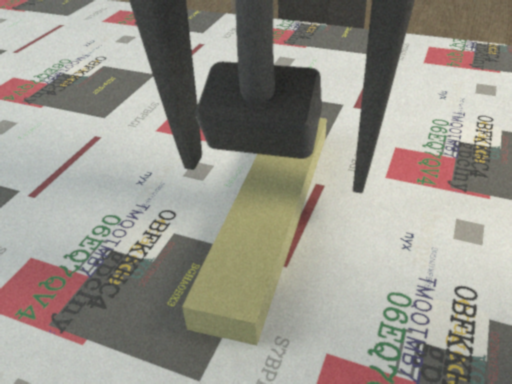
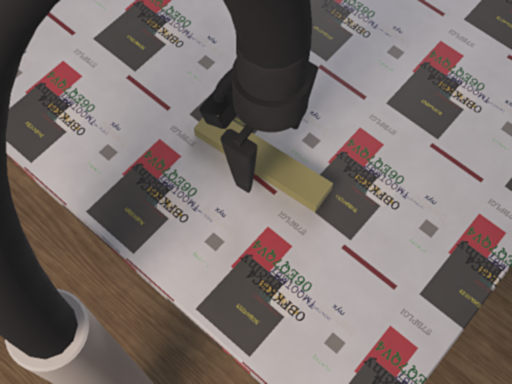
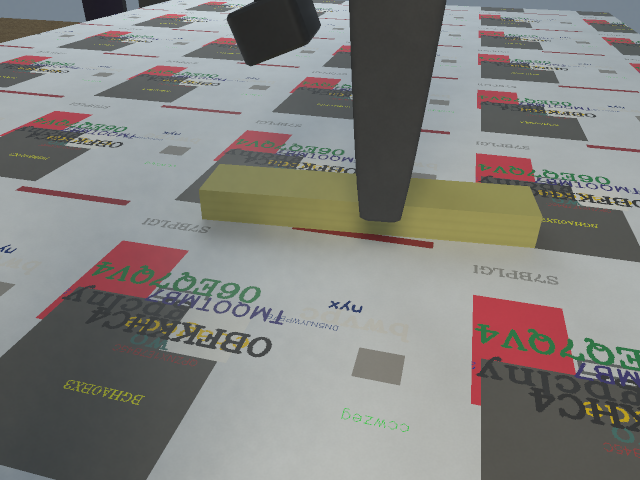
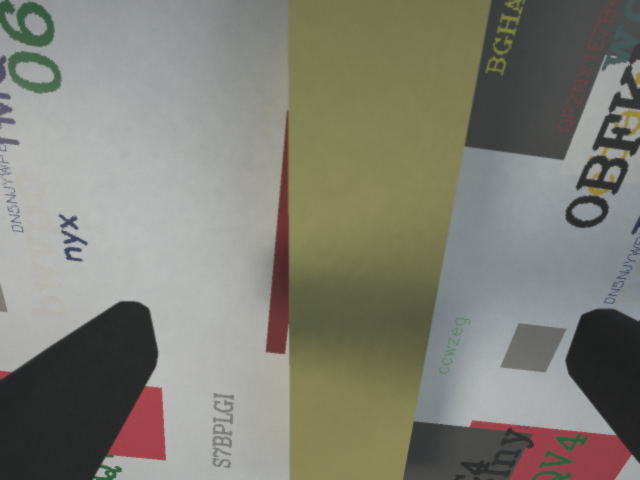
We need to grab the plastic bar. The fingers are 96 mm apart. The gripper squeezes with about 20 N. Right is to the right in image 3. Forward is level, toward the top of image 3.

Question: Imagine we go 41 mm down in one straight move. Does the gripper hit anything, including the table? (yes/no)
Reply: yes
